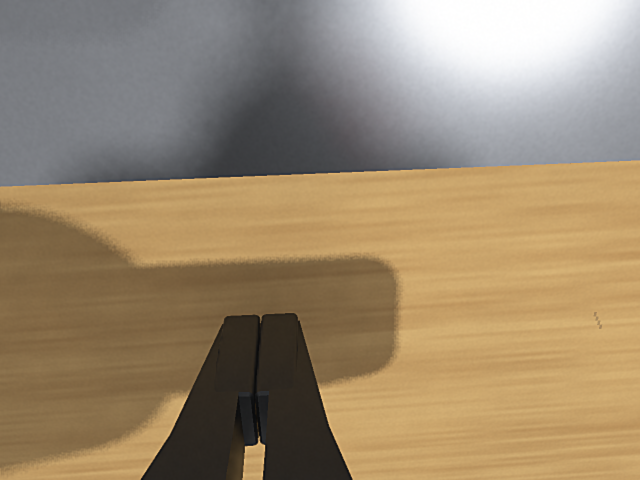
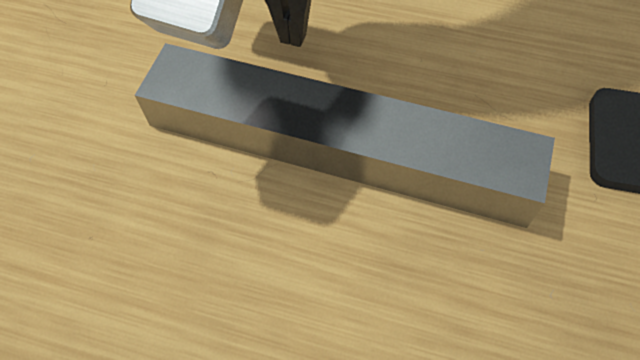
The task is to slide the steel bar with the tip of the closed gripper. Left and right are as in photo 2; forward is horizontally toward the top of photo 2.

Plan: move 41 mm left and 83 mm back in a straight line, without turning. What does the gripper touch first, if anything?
The steel bar
